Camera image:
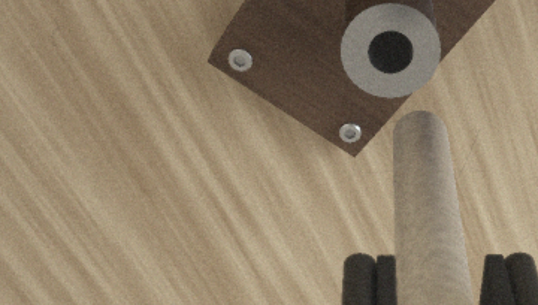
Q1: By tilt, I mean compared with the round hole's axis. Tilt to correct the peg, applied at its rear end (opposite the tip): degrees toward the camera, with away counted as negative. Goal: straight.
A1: -3°
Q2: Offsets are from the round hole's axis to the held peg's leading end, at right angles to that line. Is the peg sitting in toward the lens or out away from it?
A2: out
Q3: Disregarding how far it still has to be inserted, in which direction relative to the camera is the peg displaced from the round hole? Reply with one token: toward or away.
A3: away
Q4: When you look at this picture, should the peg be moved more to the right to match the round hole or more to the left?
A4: left
